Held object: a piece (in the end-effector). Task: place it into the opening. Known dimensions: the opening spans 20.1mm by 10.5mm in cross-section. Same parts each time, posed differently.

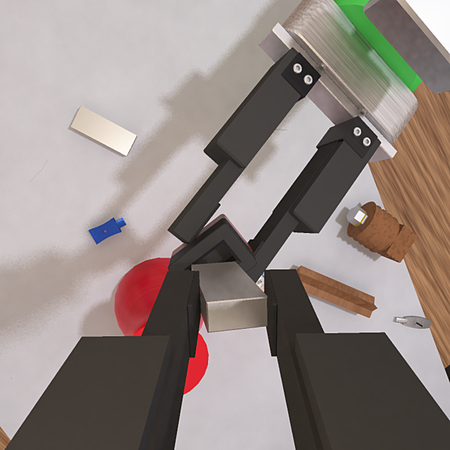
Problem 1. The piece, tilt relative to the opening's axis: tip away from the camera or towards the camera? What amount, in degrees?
Away, 5°
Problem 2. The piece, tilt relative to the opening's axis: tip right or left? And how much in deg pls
Left, 8°
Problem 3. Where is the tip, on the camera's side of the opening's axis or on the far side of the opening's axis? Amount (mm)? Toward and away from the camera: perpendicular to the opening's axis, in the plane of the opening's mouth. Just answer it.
0.0 mm
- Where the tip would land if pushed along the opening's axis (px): (213, 265)

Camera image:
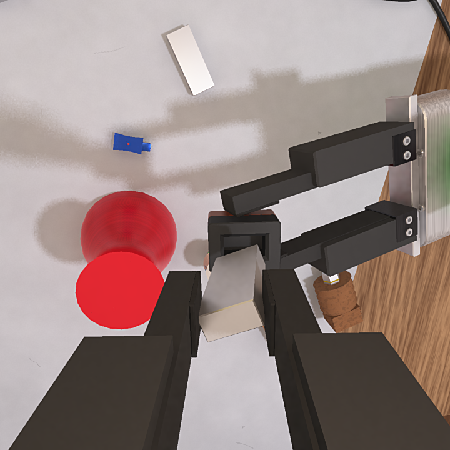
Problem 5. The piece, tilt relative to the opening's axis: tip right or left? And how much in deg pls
Right, 8°
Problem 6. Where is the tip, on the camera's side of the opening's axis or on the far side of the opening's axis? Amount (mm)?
Camera's side, 0.7 mm
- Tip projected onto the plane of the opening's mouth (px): (238, 247)
